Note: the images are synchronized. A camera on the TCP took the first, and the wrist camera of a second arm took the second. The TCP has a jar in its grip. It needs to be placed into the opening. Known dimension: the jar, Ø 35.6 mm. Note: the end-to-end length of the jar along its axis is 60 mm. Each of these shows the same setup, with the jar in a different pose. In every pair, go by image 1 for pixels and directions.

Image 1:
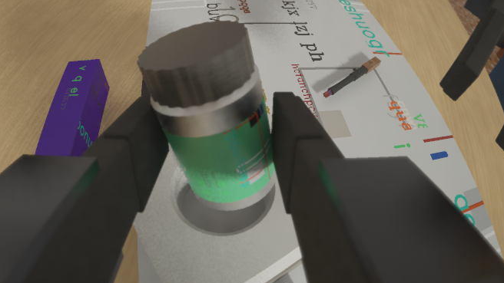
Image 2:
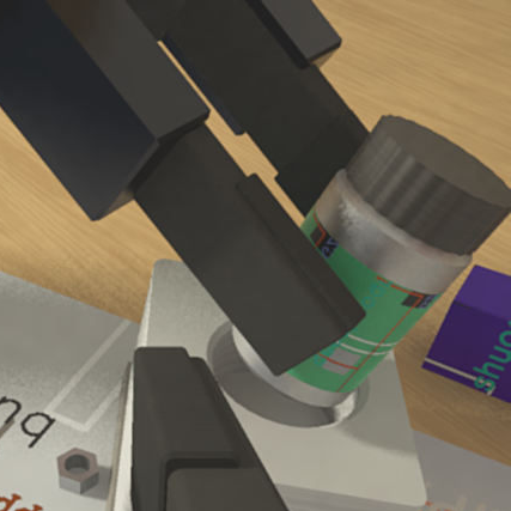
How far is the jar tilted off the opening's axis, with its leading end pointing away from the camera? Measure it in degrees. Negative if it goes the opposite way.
-11

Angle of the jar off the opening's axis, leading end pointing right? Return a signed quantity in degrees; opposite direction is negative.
12

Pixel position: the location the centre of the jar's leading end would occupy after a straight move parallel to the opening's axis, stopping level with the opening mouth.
[234, 184]

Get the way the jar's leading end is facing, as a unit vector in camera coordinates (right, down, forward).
[0.22, 0.76, 0.61]

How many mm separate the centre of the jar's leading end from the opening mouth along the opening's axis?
5.6 mm

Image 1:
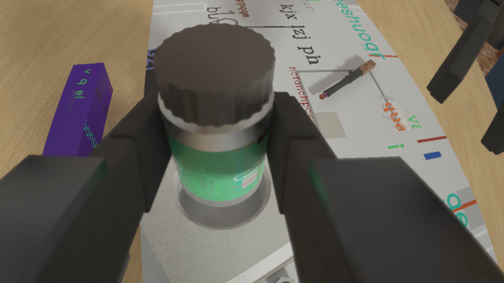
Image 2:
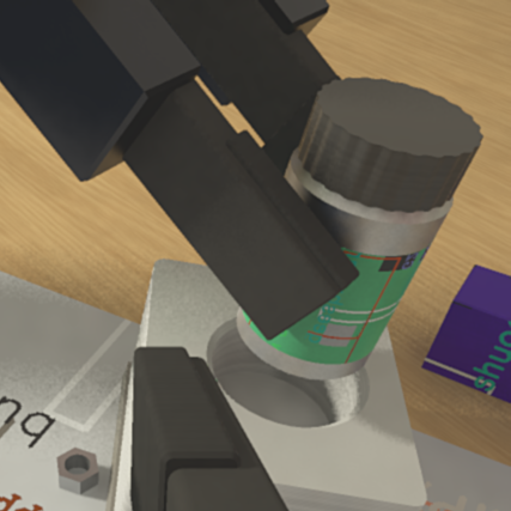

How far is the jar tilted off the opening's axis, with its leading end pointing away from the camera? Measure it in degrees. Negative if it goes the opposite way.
0

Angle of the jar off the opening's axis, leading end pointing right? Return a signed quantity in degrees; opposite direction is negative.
0

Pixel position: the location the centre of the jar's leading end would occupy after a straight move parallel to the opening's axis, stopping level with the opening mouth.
[221, 183]

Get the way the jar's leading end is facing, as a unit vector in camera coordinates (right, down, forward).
[0.00, 0.65, 0.76]

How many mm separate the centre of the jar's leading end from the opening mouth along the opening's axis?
10.6 mm

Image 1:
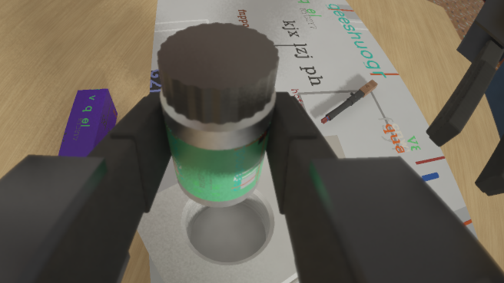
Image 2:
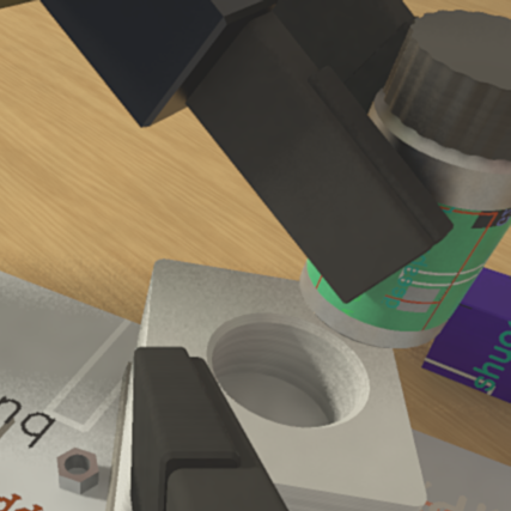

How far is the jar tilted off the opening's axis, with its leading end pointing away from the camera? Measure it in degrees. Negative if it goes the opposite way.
-1

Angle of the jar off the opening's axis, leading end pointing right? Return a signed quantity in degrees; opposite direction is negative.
-2

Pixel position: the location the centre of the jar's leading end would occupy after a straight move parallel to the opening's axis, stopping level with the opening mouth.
[220, 200]

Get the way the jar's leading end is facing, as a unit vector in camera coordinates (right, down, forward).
[-0.04, 0.67, 0.74]

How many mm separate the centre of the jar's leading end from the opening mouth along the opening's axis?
26.9 mm

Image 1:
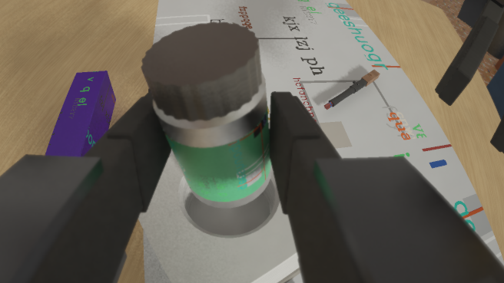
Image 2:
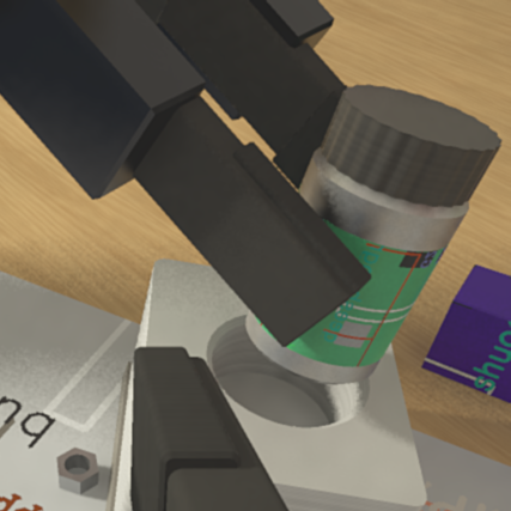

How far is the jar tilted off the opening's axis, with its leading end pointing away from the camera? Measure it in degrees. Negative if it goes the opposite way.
0

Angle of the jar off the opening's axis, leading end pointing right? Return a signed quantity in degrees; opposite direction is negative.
8

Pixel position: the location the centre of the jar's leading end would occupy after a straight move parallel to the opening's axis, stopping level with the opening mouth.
[229, 185]

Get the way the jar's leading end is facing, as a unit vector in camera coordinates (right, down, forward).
[0.13, 0.69, 0.71]

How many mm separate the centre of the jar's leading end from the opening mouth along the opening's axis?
9.6 mm

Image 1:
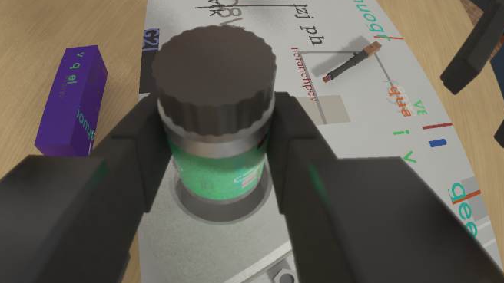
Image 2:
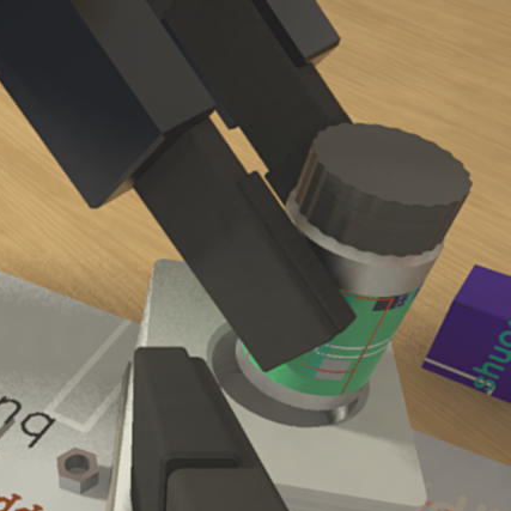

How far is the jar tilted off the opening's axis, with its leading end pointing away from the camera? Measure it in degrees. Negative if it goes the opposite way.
0

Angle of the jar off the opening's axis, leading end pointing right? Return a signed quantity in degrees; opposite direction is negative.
0

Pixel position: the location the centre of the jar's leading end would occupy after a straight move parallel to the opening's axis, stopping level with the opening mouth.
[220, 169]

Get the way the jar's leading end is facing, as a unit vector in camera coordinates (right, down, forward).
[0.00, 0.59, 0.81]

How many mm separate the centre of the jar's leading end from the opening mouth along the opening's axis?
1.5 mm
